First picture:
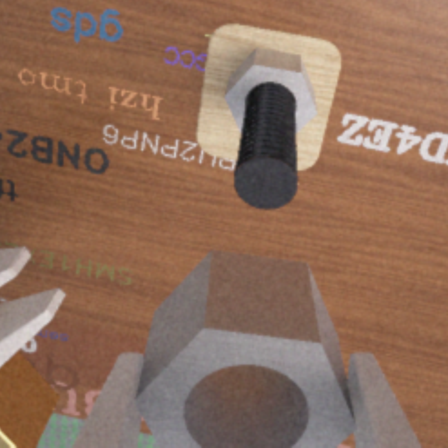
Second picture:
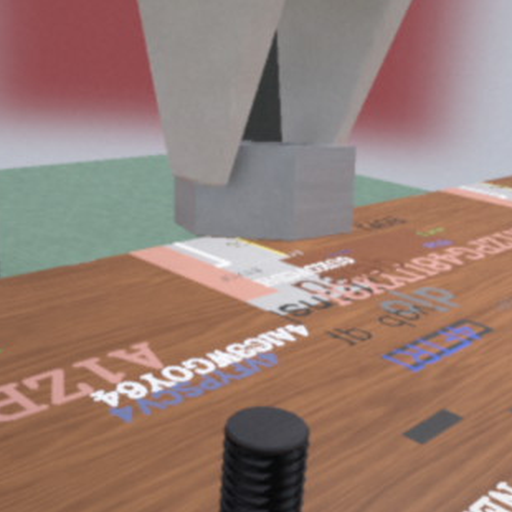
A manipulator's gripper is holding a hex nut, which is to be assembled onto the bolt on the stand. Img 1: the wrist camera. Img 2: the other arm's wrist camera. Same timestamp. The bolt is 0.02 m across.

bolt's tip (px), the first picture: [265, 185]
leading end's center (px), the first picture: [246, 322]
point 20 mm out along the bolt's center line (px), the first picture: [262, 238]
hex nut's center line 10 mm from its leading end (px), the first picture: [246, 372]
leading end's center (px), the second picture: [261, 228]
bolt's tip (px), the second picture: [267, 425]
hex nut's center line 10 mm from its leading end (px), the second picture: [262, 179]
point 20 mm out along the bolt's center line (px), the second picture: [274, 345]
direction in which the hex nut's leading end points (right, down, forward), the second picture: [-0.02, 0.97, 0.23]
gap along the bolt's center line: 45 mm
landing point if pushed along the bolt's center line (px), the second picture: [246, 422]
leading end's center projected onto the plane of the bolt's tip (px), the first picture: [259, 172]

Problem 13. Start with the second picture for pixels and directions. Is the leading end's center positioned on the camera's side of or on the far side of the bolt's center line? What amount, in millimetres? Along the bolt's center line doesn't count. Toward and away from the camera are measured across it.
1 mm to the far side

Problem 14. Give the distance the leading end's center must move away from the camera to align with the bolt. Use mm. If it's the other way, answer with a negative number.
-1

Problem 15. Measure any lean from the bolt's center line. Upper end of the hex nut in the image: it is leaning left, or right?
left

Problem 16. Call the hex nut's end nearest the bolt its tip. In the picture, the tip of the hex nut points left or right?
right

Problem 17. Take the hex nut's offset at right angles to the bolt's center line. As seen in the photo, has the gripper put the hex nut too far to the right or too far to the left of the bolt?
It has put it too far to the left.

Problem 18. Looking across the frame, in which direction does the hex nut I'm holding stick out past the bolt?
To the left.

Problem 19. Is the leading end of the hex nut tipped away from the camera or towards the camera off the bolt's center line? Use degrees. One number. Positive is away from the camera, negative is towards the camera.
-7

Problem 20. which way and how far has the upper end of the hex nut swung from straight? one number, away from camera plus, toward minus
+7°
